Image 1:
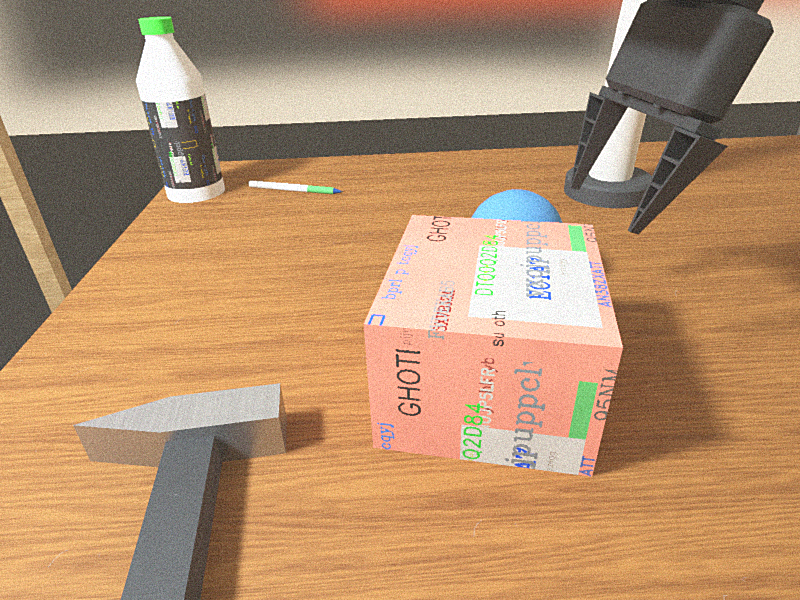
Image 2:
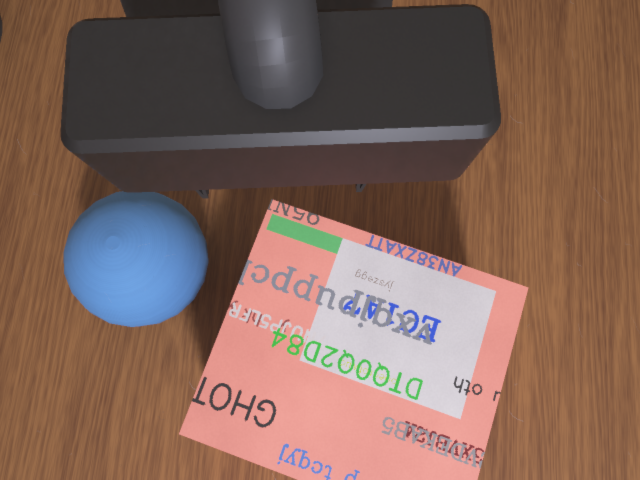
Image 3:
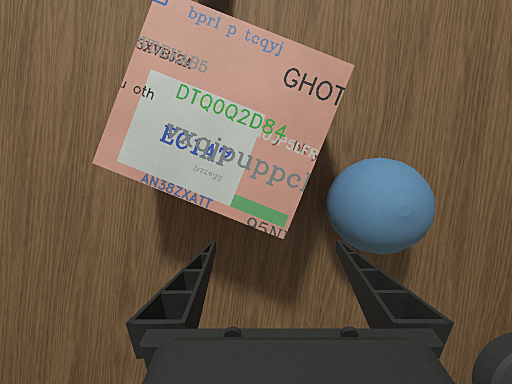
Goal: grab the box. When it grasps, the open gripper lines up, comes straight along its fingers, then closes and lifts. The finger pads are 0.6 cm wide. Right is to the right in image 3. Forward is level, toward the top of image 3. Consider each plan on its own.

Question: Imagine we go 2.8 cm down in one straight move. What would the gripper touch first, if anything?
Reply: Nothing

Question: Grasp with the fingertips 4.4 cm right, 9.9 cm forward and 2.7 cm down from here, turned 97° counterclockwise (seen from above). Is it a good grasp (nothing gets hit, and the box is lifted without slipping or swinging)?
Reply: No

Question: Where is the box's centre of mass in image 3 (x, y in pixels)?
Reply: (229, 130)

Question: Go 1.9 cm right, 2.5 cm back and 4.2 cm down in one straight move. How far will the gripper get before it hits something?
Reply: All the way
